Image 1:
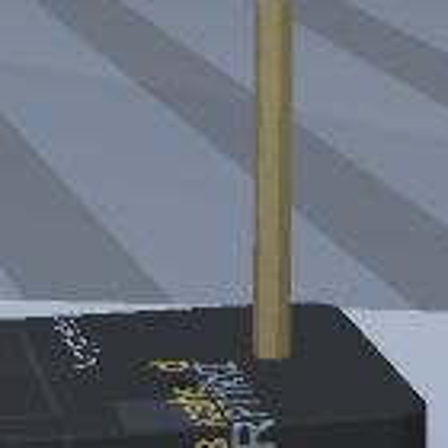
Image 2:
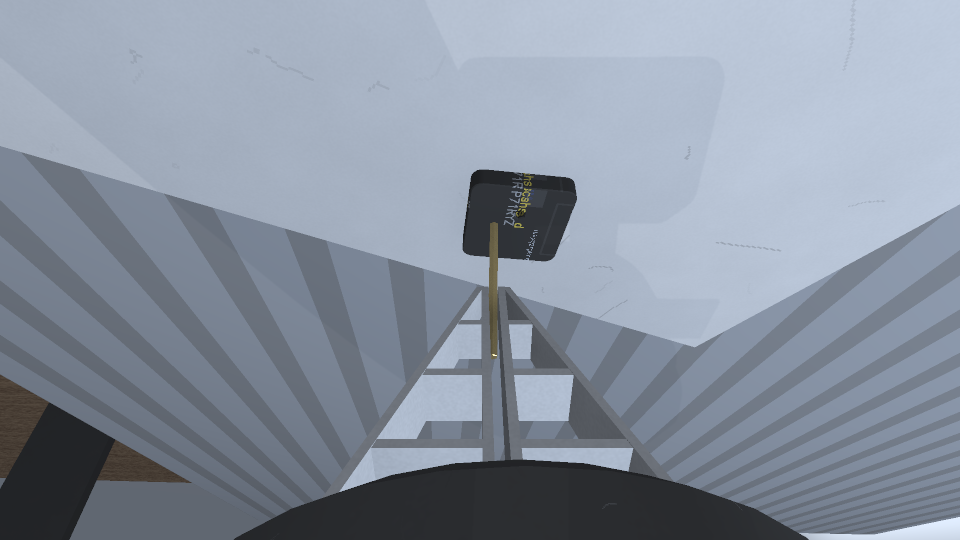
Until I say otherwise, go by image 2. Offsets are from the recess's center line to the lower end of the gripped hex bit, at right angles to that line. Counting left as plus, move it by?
-8 mm
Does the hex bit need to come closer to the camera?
Yes.
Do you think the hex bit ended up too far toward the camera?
No
